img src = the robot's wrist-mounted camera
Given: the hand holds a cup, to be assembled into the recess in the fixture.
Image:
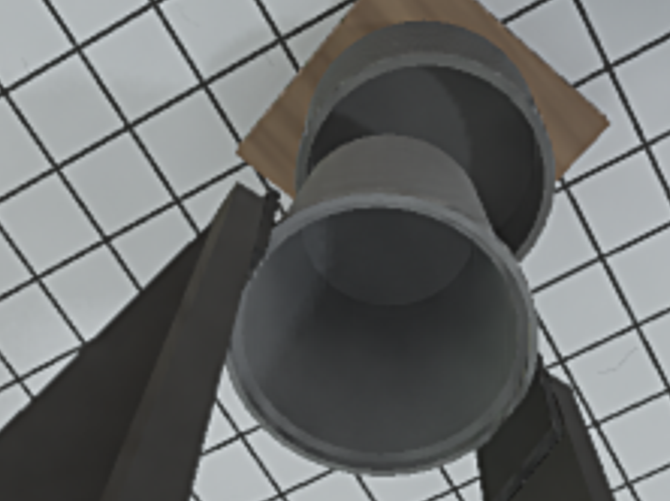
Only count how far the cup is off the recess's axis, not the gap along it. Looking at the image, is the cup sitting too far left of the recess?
Yes
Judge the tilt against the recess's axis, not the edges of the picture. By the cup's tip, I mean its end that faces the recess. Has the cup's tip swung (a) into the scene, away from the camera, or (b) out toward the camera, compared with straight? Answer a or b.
b
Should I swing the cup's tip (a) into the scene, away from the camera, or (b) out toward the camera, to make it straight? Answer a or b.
a
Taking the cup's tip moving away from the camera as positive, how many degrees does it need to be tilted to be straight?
2°
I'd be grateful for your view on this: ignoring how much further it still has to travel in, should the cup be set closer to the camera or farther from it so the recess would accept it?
closer
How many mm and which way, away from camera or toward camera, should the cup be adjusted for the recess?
5.9 mm toward the camera.
